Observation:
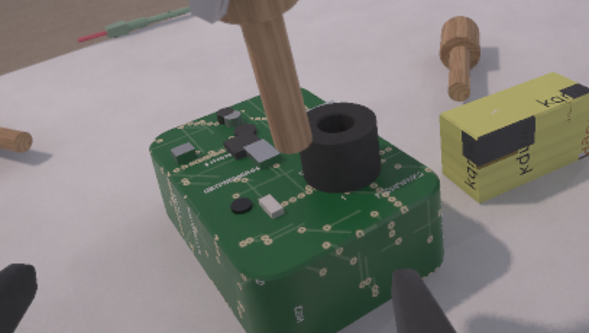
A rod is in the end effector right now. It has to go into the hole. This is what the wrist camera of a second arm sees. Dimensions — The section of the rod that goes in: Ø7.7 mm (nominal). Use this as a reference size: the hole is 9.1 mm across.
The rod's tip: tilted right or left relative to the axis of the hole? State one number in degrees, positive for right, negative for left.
+3.7
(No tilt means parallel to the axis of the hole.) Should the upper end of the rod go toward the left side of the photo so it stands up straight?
No
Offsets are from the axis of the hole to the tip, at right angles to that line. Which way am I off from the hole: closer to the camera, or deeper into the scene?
Closer to the camera.
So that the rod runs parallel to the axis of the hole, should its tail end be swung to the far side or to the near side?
far side
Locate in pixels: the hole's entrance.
x=335, y=122
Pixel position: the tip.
x=293, y=140
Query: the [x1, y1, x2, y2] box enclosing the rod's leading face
[274, 128, 312, 153]
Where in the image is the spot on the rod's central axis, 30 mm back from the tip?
x=259, y=11
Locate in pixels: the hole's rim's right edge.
x=354, y=119
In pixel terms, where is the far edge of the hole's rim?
x=334, y=113
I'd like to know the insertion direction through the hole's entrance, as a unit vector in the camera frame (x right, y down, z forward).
[0.13, 0.91, 0.40]
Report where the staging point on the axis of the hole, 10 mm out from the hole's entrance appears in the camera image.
x=331, y=86
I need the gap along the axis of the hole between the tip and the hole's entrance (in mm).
12.2 mm
